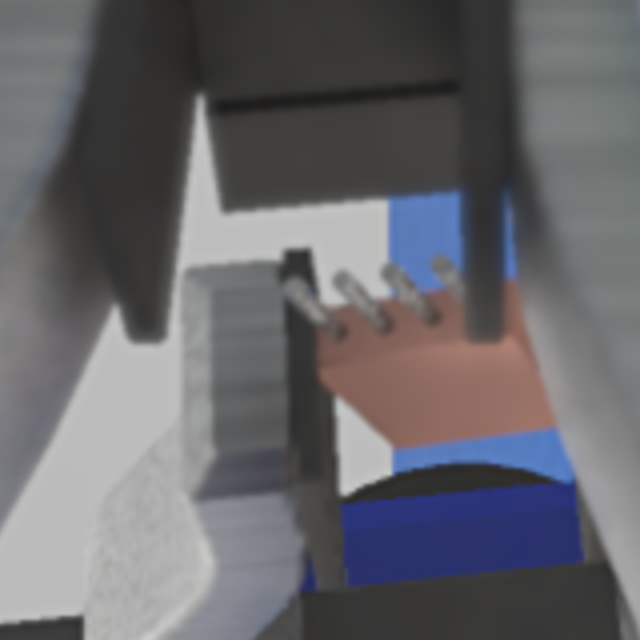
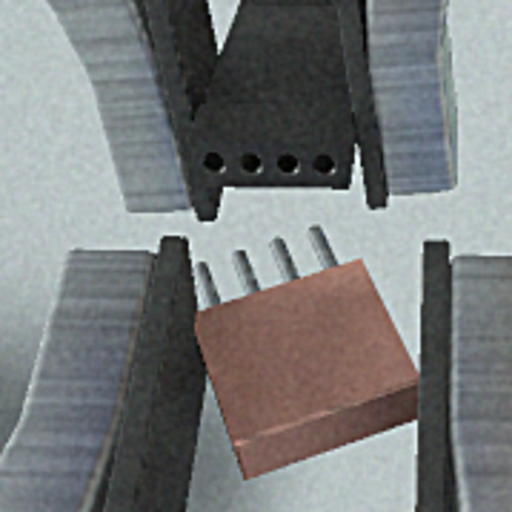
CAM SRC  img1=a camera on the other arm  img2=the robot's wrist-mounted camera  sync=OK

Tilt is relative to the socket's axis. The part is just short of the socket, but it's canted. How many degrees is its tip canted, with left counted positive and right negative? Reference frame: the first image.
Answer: +21°

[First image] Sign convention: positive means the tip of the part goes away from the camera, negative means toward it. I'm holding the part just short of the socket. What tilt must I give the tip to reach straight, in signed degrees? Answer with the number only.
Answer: 9

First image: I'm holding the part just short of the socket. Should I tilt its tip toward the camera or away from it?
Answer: Away from the camera.

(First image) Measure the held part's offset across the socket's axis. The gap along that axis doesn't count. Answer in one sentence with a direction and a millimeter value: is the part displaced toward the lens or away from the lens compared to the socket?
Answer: It is displaced 2.1 mm away from the lens.
